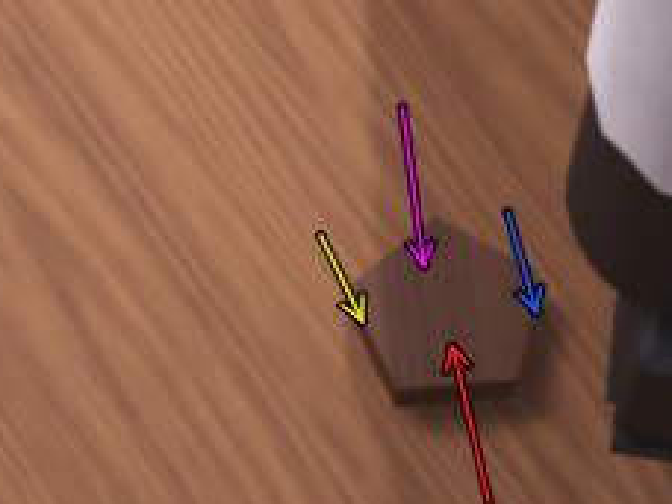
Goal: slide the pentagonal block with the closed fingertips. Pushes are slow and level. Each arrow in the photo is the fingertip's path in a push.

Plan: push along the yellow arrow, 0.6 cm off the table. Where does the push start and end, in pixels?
From (320, 234) to (362, 321)

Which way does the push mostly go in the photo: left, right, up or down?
down

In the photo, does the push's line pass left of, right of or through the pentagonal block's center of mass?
Left of it

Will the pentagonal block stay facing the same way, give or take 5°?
No
